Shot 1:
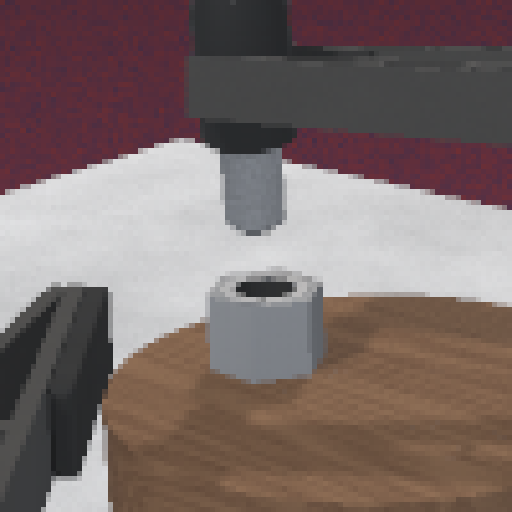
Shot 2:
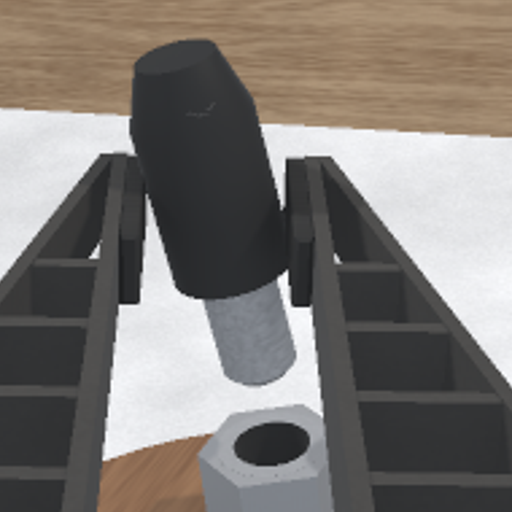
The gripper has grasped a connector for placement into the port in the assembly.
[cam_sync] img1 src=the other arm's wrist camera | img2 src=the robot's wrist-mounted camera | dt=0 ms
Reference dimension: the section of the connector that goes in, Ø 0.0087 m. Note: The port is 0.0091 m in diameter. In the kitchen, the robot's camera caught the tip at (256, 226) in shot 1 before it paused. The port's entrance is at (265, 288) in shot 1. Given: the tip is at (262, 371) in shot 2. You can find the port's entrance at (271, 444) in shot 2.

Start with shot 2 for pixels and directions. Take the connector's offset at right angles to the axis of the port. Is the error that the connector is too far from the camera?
Yes

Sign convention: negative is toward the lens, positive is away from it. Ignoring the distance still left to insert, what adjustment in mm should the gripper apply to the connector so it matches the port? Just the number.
-1.0

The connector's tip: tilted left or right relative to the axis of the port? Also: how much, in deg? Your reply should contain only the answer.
right, 7°
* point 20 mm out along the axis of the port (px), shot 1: (260, 155)
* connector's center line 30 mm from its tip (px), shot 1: (240, 27)
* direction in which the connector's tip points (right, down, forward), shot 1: [0.04, 0.88, 0.47]
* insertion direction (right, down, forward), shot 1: [0.01, 0.93, 0.36]
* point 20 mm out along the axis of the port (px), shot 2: (251, 296)
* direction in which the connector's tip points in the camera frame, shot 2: [0.25, 0.87, 0.42]
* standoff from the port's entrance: 9.4 mm
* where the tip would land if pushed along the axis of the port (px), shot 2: (271, 439)
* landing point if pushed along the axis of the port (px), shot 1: (258, 287)

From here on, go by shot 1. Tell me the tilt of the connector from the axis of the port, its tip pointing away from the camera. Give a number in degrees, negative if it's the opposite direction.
6

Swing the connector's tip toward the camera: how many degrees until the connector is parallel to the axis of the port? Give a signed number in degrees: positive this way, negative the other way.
6
